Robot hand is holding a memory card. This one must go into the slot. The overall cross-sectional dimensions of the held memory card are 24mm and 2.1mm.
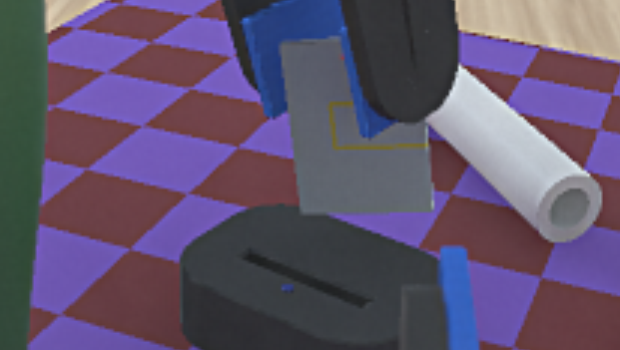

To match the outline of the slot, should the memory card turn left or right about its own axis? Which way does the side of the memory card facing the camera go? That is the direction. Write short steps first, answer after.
Across its bottom, its midline runs from [302, 212] to [433, 210]
Matched to the slot, that would run from [312, 203] to [425, 220]
So it's rolled about 21° right
Answer: left

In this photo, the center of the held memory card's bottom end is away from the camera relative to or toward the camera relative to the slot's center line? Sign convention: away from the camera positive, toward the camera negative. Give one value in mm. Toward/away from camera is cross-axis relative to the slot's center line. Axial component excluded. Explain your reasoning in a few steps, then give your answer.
Bottom at [367, 211], slot at [304, 276]
Gap along the axis ≈ 5.3 mm
Pushed straight in, it lands at [364, 237]
Its miss has a component of 43.4 px away from the camera
Scale that way ≈ 2.95 px/mm
Offset = 43.4 / 2.95 = 14.7 mm
Answer: 14.7

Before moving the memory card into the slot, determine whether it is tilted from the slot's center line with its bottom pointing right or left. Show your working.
Bottom at [367, 211]
10 mm back along its center line: [361, 159]
If it were straight, that would be at [371, 161]
The difference has a component of 9.4 px left
At about 5.7 px/mm, that's 9.4 / 5.7 = 1.6 mm
Its tail end leans asin(1.6 / 10) = 9° that way, so its bottom points right
Answer: right

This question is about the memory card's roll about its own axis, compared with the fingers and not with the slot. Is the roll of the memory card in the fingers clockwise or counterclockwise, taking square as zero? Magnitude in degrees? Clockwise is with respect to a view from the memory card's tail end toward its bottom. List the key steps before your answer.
Across its bottom, its midline runs from [302, 212] to [433, 210]
Square in the fingers, that would run from [319, 198] to [418, 225]
So it's rolled about 32° counterclockwise
Answer: 32° counterclockwise

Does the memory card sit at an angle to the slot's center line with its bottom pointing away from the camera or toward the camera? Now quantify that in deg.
6° toward

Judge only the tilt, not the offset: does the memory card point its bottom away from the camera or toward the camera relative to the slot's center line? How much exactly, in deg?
6° toward
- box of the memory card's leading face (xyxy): [301, 208, 434, 214]
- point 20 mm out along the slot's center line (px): [310, 172]
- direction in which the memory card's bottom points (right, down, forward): [0.12, 0.93, 0.35]
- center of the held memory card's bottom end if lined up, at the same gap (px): [306, 249]
